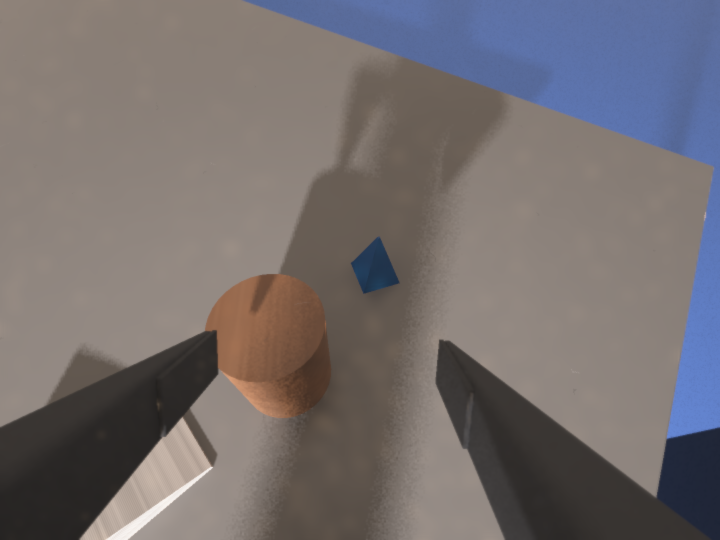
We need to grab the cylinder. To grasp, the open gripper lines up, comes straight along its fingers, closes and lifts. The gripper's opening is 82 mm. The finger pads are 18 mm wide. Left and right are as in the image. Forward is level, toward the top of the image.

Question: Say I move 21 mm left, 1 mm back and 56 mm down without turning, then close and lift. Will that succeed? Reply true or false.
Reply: false

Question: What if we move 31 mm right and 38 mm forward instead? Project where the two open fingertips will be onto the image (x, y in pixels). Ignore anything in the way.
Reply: (308, 269) and (495, 277)

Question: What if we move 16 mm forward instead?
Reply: (227, 314) and (432, 323)

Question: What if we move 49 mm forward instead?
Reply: (242, 249) and (423, 256)

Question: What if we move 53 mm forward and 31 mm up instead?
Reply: (224, 190) and (436, 199)

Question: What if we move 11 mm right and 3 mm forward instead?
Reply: (247, 345) and (463, 354)

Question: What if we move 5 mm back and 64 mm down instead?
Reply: (254, 406) and (412, 412)

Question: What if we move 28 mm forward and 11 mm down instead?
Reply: (240, 301) and (423, 309)

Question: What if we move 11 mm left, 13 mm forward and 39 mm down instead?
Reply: (226, 355) and (395, 362)
